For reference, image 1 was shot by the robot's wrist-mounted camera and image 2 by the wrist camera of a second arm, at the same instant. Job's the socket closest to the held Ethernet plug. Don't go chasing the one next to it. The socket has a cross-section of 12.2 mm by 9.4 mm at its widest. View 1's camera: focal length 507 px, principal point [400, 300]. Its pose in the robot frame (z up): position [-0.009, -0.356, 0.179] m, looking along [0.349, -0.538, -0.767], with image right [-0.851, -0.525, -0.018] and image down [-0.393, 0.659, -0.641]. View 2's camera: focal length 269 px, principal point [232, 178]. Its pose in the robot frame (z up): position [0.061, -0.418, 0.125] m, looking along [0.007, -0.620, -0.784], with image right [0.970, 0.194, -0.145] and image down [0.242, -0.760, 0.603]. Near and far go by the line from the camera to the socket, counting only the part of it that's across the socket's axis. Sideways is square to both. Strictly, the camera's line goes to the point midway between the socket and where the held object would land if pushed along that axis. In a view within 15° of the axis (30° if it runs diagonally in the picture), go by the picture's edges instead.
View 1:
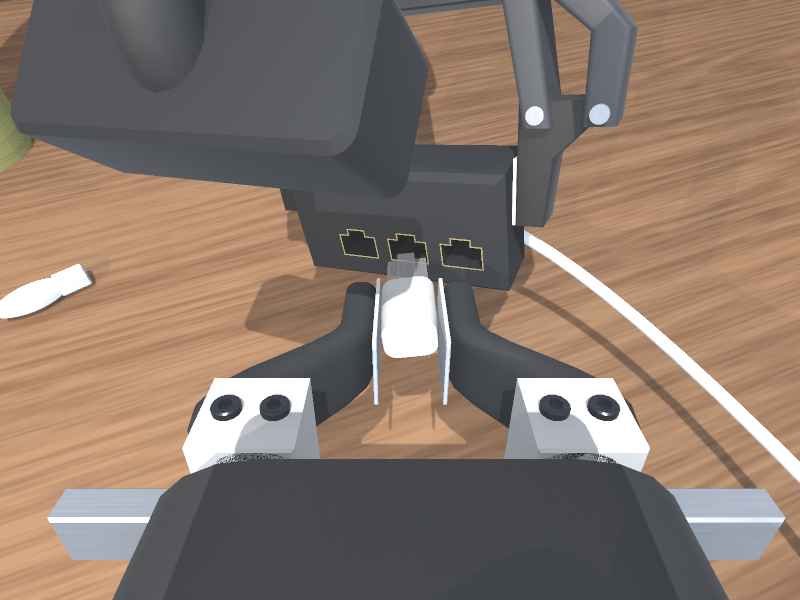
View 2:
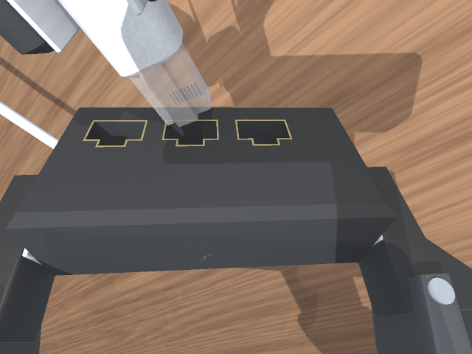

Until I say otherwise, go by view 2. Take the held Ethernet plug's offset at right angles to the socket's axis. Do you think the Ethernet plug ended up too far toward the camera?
No
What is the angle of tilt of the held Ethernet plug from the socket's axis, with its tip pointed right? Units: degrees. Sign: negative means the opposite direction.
25
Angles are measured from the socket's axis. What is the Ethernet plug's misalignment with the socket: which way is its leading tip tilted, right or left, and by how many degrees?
Right, 25 degrees
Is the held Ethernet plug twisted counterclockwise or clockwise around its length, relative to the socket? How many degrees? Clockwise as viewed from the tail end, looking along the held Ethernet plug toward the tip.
Clockwise, 1°
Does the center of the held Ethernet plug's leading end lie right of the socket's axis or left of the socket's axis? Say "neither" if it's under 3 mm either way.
neither
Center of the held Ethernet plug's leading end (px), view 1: [407, 268]
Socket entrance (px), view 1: [408, 251]
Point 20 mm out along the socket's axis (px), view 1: [379, 289]
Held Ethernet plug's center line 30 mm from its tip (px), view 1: [409, 324]
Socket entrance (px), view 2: [191, 129]
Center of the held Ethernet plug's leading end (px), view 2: [189, 109]
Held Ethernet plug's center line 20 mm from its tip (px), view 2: [136, 31]
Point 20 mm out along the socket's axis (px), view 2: [184, 41]
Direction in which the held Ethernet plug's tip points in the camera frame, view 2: [0.38, 0.55, 0.74]
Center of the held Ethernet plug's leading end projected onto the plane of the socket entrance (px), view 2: [190, 118]
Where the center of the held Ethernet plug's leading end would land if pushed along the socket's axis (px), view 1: [411, 263]
